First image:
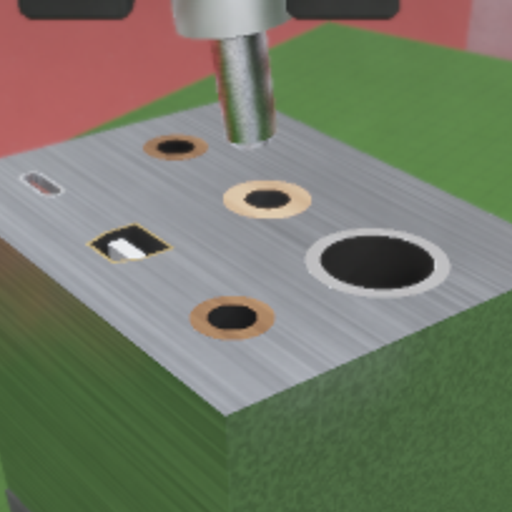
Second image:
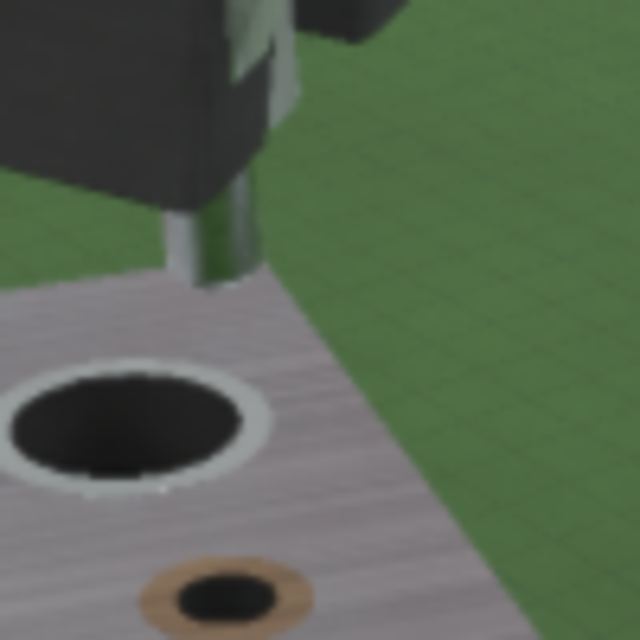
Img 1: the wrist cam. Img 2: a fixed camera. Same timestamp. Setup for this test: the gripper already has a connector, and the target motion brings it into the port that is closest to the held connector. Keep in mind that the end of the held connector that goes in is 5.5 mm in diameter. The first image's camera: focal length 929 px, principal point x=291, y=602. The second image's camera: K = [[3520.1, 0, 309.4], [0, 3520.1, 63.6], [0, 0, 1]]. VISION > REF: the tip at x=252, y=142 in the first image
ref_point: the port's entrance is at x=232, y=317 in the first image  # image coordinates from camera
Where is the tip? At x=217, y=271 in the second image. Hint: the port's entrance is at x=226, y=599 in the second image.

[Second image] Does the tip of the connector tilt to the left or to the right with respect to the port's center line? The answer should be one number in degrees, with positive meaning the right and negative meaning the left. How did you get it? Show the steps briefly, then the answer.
Tip at x=217, y=271
10 mm back along its center line: x=197, y=116
If it were straight, that would be at x=211, y=106
The difference has a component of 14.7 px to the left
At about 18.25 px/mm, that's 14.7 / 18.25 = 0.8 mm
Its rear end leans asin(0.8 / 10) = 5° that way, so its tip points to the right
Answer: +5
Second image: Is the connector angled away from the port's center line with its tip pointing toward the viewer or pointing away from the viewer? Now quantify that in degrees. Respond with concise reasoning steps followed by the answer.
If it were straight, the connector would be seen about 65° from end-on
It's seen about 59° from end-on
Its rear end leans 65 - 59 = 6° toward the viewer, so its tip points away from the viewer
Answer: away, 6°
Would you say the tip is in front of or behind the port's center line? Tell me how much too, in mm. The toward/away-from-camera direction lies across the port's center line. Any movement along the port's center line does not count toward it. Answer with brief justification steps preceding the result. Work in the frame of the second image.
The second image: tip at x=217, y=271, port at x=226, y=599
The first image: tip at x=252, y=142, port at x=232, y=317
Let g be the gap along the axis, d the offset away from the second image's camera, and s the offset to the right in the second image
s ≈ 0.1 mm
In the second image it looks 18.2 mm out along the axis: 0.87 g + 0.5 d = 18.2
In the first image it looks 2.6 mm across the axis (right is positive): 0.94 d + 0.35 s = 2.6
Solving: g = 19.4 mm, d = 2.7 mm
Answer: behind, 2.7 mm
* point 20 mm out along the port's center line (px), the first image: x=226, y=139
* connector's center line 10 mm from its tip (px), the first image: x=237, y=32
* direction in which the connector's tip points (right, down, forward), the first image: [0.12, 0.70, 0.70]
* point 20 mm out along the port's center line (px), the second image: x=215, y=282
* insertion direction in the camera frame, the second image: [0.02, 0.93, 0.36]
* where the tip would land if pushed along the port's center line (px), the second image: x=228, y=575
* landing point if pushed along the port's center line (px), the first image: x=254, y=313
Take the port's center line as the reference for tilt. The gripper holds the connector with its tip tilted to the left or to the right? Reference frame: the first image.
The tip is tilted to the right.
